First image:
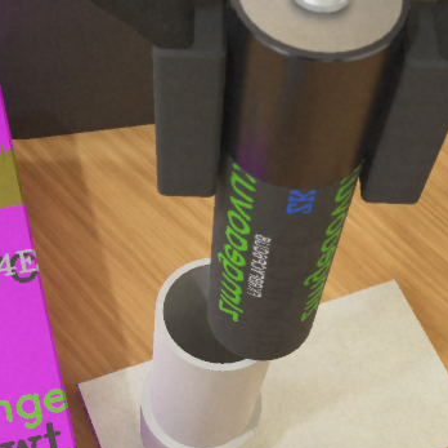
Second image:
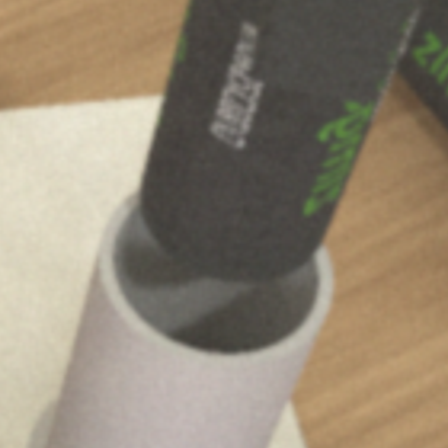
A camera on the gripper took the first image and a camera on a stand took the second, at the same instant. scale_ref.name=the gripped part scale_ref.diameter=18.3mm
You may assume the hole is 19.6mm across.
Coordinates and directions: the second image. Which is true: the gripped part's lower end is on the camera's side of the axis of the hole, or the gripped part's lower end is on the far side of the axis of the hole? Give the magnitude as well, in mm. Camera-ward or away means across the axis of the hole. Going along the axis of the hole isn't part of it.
far side, 7 mm

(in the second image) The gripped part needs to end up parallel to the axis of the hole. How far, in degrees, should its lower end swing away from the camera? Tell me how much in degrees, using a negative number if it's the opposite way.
-3

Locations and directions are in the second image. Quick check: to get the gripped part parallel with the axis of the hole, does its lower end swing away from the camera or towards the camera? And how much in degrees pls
towards, 3°

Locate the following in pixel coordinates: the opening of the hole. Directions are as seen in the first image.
[219, 312]

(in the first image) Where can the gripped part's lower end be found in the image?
[260, 313]

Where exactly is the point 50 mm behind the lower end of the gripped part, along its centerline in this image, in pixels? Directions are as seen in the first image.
[299, 101]

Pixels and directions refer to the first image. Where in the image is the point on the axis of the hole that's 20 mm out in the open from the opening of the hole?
[233, 247]

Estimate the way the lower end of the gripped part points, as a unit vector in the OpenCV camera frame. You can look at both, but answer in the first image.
[-0.05, 0.45, 0.89]

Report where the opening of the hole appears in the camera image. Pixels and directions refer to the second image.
[216, 266]

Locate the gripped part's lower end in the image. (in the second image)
[233, 204]

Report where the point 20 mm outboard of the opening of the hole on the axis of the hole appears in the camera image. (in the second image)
[262, 132]

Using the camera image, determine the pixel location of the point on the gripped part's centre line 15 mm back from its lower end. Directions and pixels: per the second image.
[265, 109]

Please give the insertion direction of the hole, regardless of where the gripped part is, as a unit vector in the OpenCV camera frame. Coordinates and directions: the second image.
[-0.08, 0.54, 0.84]

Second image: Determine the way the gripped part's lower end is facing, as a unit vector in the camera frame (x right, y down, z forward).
[-0.06, 0.50, 0.86]

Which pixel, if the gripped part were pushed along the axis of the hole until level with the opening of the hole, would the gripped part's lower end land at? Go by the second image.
[231, 211]

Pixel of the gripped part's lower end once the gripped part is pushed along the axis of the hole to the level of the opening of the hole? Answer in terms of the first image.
[259, 317]
